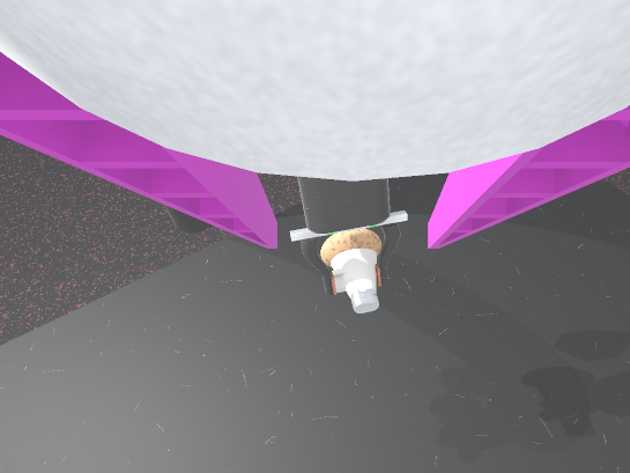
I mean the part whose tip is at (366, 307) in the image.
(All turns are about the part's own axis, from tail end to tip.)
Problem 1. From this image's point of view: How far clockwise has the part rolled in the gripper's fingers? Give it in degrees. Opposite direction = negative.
0
